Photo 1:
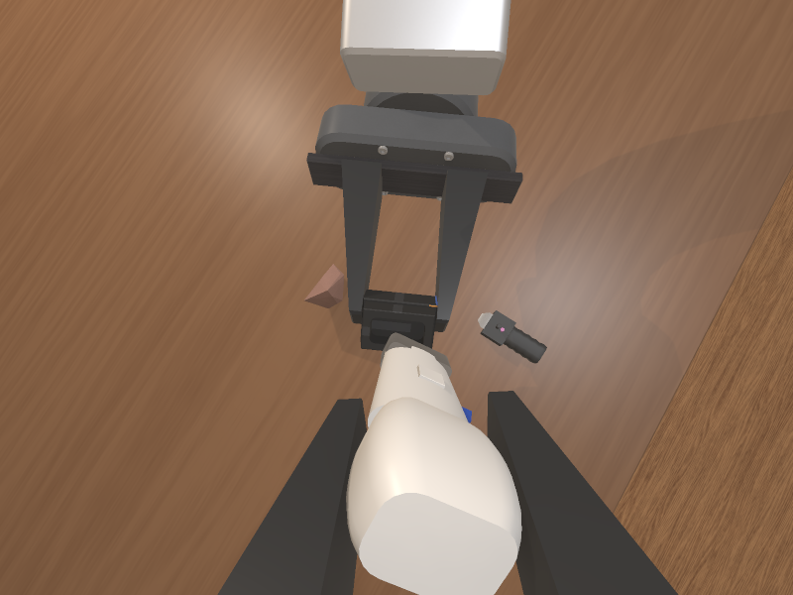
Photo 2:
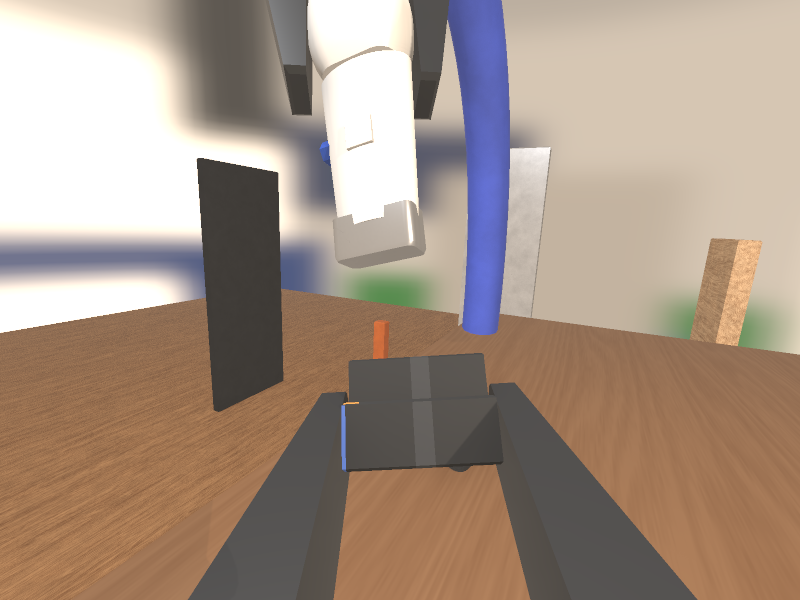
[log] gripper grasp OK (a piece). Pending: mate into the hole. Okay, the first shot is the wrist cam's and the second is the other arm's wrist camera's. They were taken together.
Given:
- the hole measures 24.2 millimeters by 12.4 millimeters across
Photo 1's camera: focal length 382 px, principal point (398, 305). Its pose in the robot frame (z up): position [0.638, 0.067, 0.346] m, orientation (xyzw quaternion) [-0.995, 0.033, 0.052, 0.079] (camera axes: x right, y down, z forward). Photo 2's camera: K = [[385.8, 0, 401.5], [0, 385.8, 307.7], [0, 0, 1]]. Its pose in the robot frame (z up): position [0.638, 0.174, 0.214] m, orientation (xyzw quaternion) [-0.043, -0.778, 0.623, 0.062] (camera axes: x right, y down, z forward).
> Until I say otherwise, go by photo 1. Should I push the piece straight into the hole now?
Not yet. Tilt the piece's tail end 2° to the left and 7° away from the viewer, pivoting on its leading end. Roll it 21° anticlockwise, as seen from its tail end. Move the piece 0.0077 m to the left and 0.0031 m away from the viewer. Then push it straight in.
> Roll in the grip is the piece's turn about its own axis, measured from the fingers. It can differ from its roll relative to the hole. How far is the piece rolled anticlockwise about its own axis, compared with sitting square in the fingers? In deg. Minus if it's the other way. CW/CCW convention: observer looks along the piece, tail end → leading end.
-30
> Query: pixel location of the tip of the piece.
(414, 356)
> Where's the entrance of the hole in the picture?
(397, 332)
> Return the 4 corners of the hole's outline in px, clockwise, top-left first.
(370, 316), (426, 322), (423, 348), (368, 342)
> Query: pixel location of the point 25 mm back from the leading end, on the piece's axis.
(418, 385)
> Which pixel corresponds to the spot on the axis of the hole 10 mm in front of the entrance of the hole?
(395, 342)
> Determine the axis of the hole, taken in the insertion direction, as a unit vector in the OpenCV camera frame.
[0.05, -0.33, 0.94]
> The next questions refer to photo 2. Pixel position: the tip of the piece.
(381, 258)
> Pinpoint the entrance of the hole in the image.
(416, 361)
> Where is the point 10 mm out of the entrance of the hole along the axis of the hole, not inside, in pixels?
(413, 323)
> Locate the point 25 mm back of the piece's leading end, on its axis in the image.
(373, 170)
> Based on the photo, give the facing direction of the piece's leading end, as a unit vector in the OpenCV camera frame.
[0.09, 0.98, -0.15]
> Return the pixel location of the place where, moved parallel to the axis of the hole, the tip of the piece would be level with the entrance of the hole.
(385, 361)
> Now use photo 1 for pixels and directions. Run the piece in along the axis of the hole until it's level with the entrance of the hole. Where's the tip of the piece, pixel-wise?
(415, 327)
